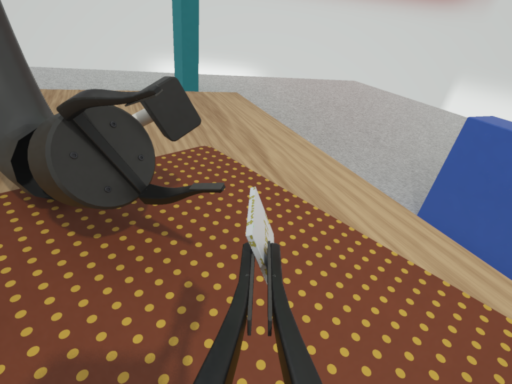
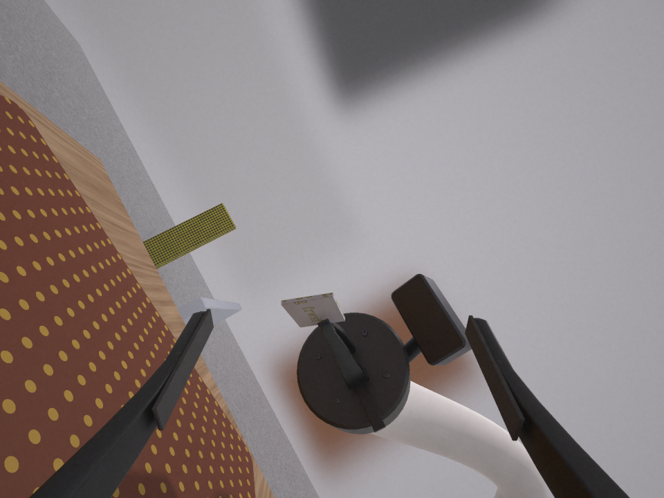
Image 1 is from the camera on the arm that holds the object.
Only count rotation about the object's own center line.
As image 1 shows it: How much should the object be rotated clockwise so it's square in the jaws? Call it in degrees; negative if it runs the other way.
19
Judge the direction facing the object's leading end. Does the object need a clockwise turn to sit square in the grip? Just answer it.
no
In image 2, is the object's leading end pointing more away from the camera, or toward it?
toward
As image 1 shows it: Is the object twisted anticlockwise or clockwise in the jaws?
anticlockwise
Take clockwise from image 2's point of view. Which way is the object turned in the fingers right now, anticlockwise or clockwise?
clockwise
